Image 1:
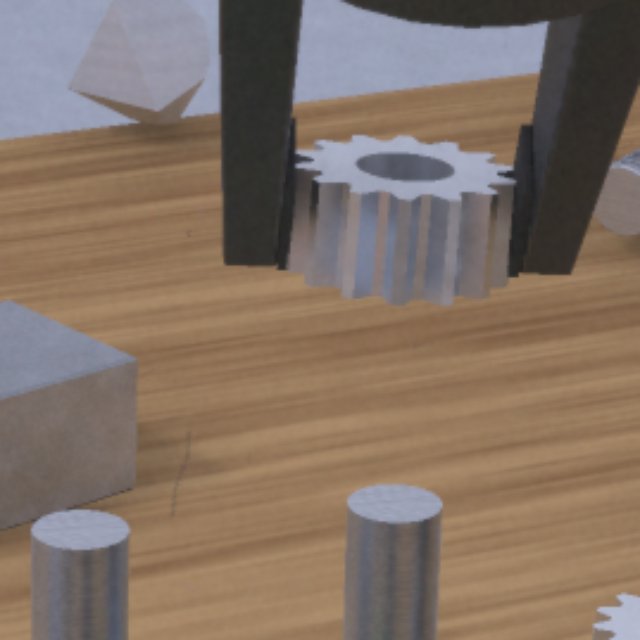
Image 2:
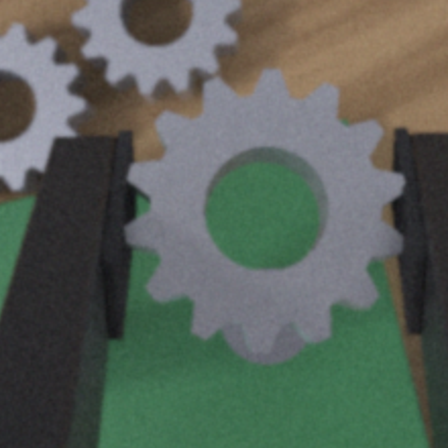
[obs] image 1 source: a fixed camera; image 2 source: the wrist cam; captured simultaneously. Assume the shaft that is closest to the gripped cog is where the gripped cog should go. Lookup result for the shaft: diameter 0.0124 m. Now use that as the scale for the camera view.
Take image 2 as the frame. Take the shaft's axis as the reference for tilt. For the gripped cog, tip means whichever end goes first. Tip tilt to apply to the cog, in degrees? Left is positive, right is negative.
-2°
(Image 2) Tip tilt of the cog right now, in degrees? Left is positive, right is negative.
+2°
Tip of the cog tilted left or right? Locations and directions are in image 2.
Left
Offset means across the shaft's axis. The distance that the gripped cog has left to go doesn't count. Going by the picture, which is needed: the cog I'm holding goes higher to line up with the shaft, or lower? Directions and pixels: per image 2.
lower
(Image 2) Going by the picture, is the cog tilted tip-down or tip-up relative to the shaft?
tip-down
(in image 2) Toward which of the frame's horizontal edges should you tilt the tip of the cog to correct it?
Toward the top edge
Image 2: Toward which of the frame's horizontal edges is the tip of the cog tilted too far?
Toward the bottom edge
